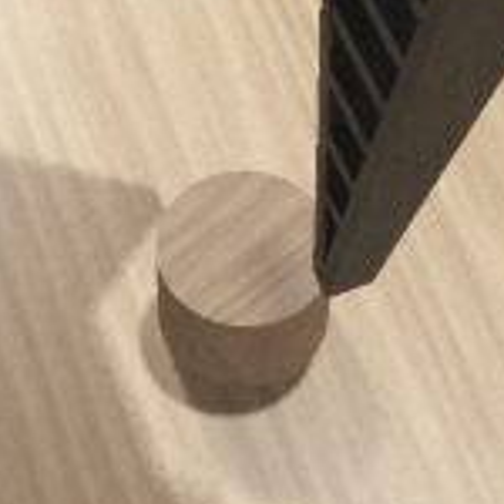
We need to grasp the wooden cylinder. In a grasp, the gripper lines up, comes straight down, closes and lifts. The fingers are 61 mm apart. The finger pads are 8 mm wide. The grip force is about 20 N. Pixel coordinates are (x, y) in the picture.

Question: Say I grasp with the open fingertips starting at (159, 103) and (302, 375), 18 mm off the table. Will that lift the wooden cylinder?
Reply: Yes.
